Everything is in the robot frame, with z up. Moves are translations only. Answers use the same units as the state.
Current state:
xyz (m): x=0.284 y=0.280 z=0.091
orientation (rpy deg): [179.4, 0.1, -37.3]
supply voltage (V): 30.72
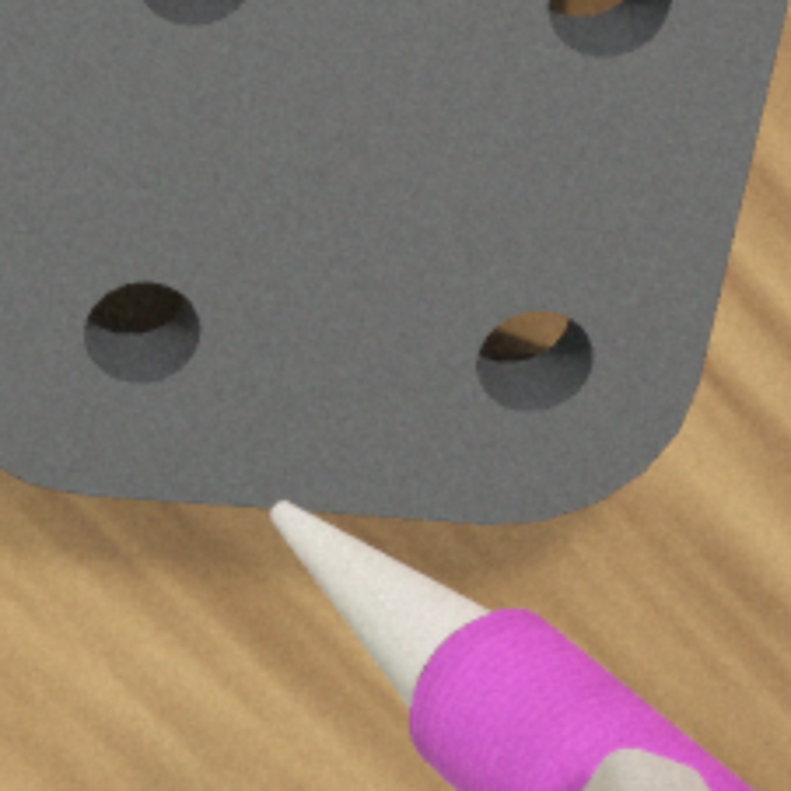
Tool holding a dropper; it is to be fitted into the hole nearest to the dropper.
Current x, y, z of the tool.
x=0.284 y=0.280 z=0.091
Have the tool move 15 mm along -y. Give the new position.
x=0.284 y=0.265 z=0.091
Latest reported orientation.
[179.4, 0.1, -37.3]
